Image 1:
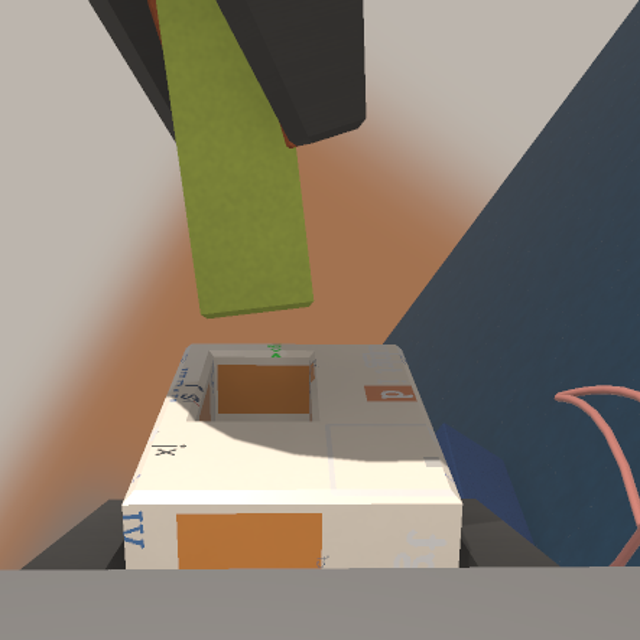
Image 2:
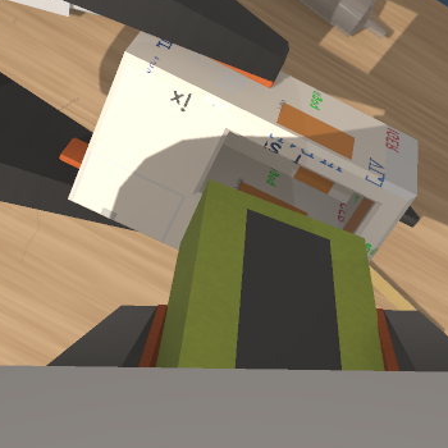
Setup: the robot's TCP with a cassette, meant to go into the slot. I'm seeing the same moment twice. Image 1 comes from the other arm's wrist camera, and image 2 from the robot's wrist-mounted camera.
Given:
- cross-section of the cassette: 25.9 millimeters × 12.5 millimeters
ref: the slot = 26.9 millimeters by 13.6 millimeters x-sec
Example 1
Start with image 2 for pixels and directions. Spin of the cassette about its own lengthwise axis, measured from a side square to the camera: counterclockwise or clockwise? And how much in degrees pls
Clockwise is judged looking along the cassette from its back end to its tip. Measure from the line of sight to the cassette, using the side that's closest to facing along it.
clockwise, 22 degrees
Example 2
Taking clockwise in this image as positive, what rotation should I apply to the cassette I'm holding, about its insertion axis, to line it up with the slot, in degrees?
+2°
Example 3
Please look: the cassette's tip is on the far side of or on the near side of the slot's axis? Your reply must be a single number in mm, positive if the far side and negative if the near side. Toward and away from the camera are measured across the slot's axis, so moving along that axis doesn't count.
+0.2
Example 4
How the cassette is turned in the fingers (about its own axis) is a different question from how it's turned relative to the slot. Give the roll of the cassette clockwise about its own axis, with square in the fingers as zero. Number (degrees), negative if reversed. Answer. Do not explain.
+22
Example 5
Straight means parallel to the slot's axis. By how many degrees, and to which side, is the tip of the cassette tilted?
7° to the left
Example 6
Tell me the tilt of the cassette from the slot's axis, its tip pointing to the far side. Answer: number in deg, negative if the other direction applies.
+6
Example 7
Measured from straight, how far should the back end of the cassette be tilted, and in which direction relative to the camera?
6°, away from the camera
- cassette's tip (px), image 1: (259, 299)
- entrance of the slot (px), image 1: (258, 381)
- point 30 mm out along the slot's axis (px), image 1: (255, 141)
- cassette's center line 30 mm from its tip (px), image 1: (227, 47)
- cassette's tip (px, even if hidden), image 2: (272, 238)
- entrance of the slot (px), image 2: (285, 199)
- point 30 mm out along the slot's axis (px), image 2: (253, 320)
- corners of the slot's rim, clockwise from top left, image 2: (228, 133), (375, 205), (337, 260), (197, 194)
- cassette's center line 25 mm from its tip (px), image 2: (270, 343)
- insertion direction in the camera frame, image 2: [0.13, -0.55, 0.82]
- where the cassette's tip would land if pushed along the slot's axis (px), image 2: (282, 200)
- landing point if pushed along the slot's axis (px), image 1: (260, 382)
